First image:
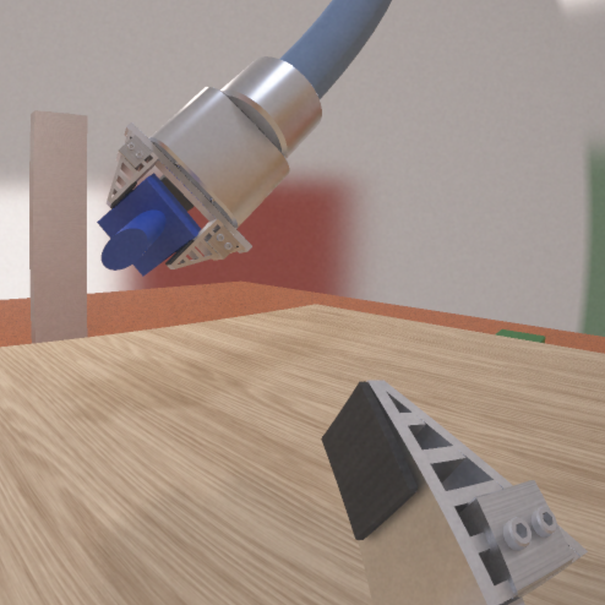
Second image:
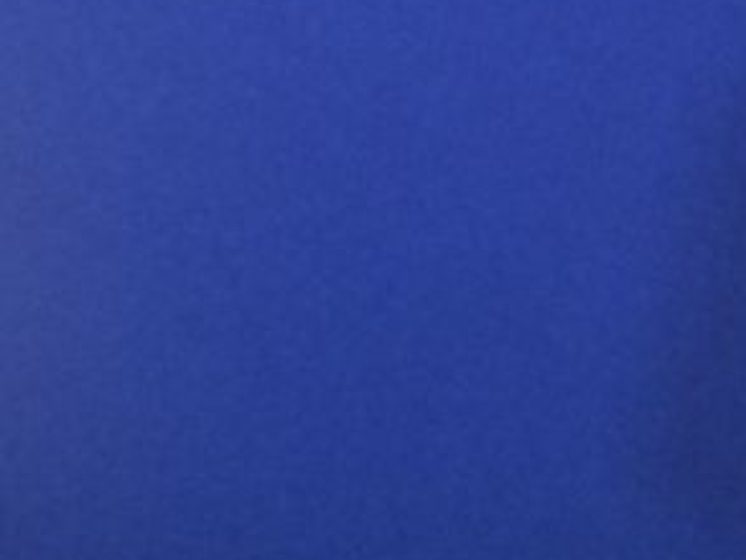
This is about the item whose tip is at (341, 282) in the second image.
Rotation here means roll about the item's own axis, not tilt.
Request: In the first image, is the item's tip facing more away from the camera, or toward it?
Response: Toward
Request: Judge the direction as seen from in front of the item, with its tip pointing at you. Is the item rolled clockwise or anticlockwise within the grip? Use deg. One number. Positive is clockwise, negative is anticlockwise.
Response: 4
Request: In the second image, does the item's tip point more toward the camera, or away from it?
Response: Away
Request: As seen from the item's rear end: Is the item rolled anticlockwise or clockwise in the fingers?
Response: Anticlockwise
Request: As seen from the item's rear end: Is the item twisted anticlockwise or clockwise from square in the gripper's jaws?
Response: Anticlockwise
